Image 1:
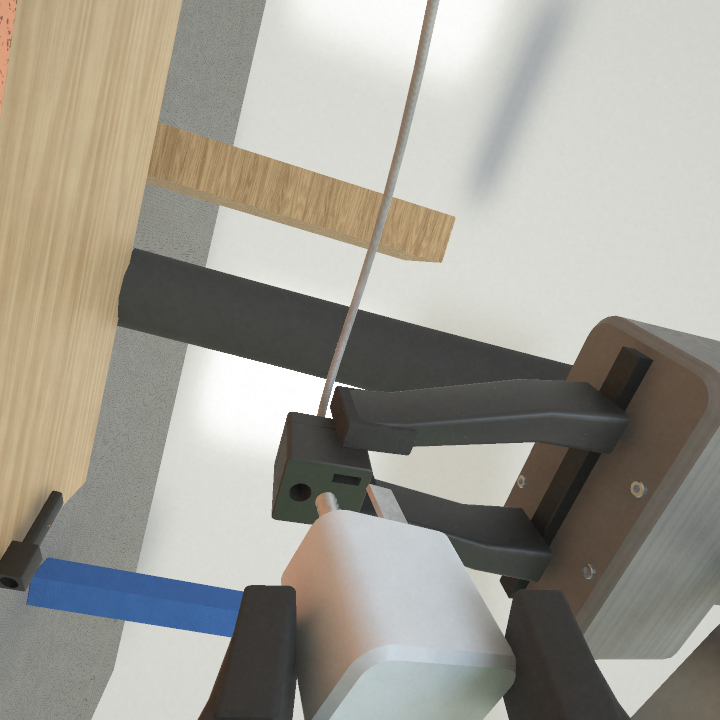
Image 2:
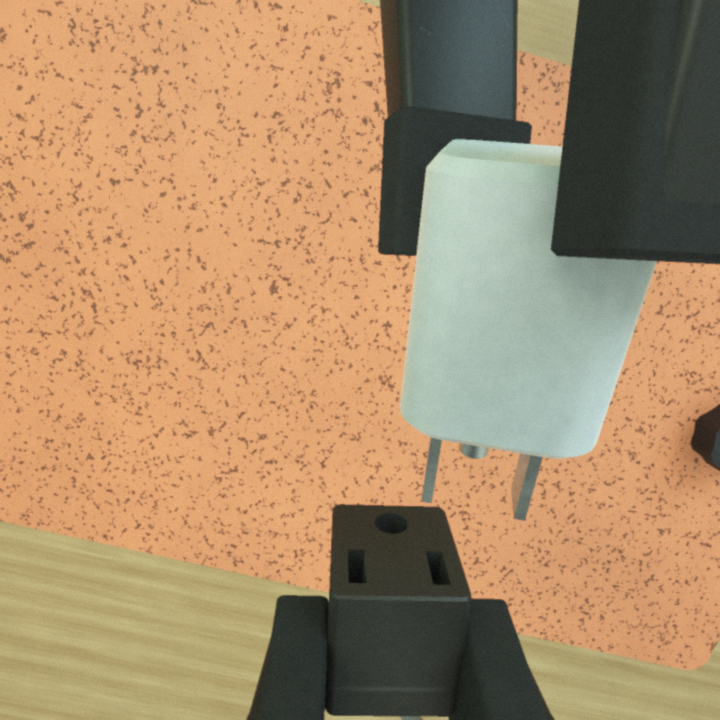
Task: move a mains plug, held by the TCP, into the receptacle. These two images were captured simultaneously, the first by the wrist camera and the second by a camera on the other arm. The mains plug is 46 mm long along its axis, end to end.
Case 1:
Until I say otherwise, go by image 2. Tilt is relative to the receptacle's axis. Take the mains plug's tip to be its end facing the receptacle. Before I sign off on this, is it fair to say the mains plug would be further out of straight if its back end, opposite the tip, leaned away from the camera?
No
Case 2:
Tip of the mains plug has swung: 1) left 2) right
1
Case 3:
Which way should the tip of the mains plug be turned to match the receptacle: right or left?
Right
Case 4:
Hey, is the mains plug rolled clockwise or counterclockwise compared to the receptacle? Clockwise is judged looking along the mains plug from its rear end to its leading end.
clockwise
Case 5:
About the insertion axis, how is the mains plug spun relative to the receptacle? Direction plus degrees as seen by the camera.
CW 13°
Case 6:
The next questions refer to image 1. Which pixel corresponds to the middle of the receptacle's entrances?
(321, 495)
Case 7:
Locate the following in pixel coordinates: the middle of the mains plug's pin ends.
(346, 504)
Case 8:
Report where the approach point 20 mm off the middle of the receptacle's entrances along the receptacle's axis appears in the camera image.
(326, 553)
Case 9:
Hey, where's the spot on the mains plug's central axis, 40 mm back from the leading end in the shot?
(408, 670)
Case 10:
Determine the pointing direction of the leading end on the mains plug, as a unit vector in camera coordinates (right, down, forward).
[-0.28, -0.44, 0.85]
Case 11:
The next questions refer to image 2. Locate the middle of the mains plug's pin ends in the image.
(472, 474)
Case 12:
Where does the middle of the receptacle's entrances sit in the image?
(394, 544)
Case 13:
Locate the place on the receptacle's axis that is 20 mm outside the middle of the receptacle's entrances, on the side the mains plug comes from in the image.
(403, 436)
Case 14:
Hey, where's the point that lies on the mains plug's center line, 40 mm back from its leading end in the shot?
(527, 206)
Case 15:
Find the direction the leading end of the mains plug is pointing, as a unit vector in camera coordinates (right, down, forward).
[-0.06, 0.89, 0.46]
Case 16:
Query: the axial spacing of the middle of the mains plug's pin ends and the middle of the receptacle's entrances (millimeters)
15 mm
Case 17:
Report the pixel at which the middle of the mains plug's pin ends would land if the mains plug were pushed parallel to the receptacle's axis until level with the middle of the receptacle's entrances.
(461, 556)
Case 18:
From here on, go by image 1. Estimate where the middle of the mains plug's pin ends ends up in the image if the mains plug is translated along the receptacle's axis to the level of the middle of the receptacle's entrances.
(341, 465)
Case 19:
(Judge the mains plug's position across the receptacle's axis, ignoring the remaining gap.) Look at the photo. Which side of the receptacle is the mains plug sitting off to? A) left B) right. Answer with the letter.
B
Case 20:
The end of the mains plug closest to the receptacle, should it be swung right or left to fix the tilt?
It should be swung right.
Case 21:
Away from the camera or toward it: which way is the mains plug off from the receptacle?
toward
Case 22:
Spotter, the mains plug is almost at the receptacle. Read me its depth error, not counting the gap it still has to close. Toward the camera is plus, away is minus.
+9 mm
